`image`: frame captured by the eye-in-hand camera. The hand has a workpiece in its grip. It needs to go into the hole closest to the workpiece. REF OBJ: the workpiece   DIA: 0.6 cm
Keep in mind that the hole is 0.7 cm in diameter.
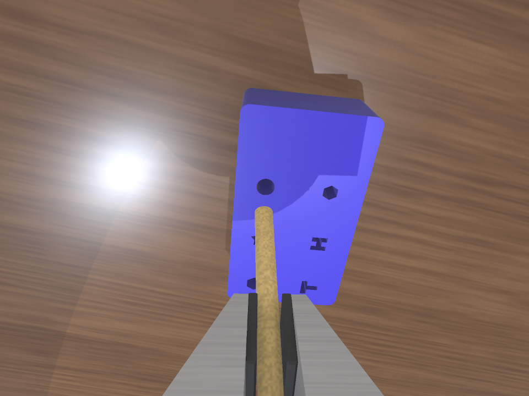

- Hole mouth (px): [265, 187]
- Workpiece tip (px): [263, 212]
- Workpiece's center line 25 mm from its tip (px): [266, 278]
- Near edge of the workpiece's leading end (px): [263, 206]
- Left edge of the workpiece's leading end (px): [254, 212]
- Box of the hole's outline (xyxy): [256, 178, 274, 195]
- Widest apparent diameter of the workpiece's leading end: 18 px
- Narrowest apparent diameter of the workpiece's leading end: 12 px
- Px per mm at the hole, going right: 2.6
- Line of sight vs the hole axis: 27.4°
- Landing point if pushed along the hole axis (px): [263, 187]
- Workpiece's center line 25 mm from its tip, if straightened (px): [264, 260]

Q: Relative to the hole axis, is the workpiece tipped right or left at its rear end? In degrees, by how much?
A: 1.1° right

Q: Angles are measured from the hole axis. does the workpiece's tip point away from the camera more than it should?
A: no

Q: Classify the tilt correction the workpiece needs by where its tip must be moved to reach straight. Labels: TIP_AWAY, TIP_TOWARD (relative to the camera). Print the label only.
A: TIP_AWAY

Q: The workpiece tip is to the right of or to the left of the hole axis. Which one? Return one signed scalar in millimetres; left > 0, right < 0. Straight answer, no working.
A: 0.9
